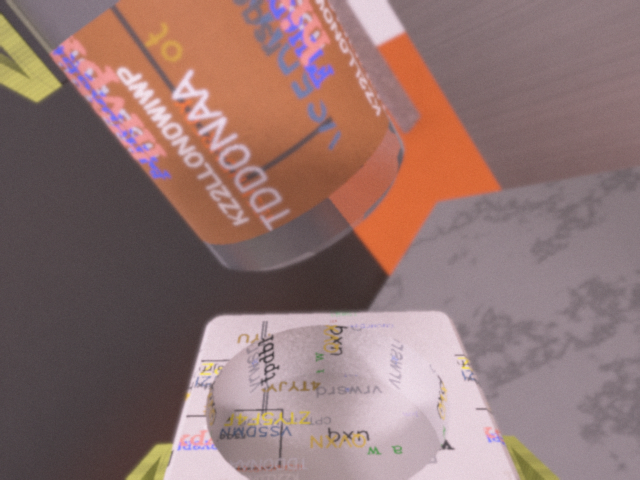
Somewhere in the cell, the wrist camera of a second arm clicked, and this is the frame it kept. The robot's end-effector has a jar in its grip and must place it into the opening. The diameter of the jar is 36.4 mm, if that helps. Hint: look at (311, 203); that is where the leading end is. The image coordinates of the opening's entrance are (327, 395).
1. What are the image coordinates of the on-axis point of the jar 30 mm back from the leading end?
(206, 45)

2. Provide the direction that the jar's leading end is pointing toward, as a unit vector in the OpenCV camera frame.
[0.50, 0.73, 0.47]

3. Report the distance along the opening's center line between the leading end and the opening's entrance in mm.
37 mm

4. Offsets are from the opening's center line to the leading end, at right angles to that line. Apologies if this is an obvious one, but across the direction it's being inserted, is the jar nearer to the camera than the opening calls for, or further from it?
further

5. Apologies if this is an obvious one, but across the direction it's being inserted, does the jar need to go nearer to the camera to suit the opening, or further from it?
nearer

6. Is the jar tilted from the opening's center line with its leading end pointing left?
No

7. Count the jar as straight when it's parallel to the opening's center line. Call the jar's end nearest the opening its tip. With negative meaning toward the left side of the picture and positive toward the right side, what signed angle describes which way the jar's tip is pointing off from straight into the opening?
+29.5°

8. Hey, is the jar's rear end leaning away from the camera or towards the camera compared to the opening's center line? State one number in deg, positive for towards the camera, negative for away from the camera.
6.1

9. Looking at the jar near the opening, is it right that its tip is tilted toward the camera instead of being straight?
No

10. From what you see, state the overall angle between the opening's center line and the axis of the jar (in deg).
30.0°
